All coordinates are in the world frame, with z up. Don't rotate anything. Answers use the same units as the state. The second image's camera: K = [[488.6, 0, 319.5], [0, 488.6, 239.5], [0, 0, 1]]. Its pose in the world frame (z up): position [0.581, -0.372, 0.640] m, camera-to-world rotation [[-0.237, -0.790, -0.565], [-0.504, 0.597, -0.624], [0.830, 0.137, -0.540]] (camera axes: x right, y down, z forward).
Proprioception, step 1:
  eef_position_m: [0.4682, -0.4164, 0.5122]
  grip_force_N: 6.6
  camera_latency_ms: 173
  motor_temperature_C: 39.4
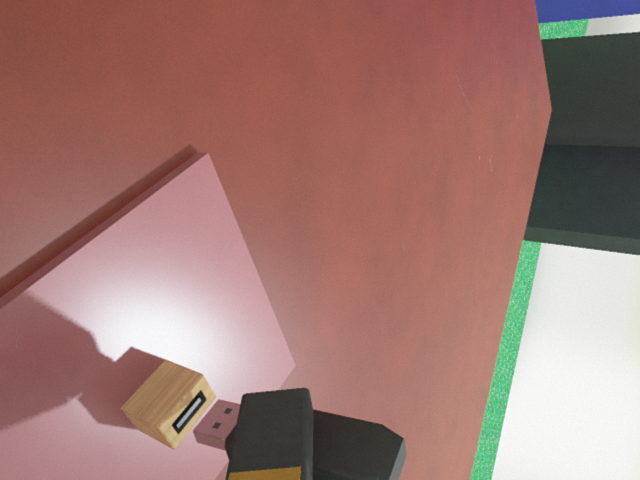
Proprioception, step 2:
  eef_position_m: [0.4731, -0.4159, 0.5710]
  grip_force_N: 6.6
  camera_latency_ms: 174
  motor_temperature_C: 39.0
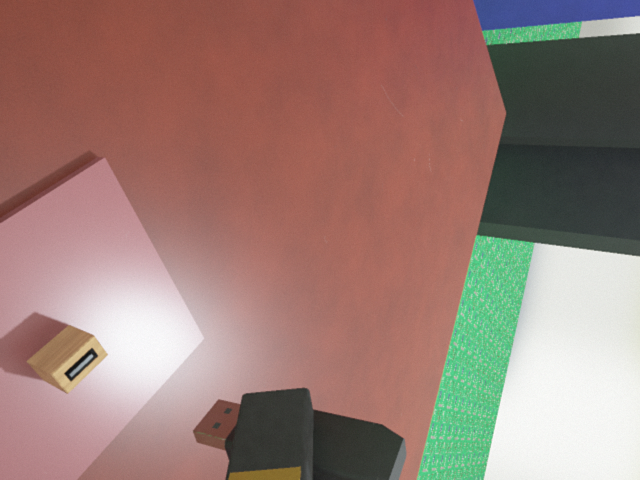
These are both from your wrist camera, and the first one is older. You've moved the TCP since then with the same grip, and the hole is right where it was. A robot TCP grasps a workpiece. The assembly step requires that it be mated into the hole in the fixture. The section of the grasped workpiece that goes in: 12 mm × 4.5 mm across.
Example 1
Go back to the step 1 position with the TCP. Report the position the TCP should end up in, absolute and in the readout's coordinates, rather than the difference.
[0.4682, -0.4164, 0.5122]
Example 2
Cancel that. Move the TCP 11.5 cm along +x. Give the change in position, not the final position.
[0.1150, 0.0000, 0.0000]
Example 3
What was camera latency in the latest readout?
174 ms
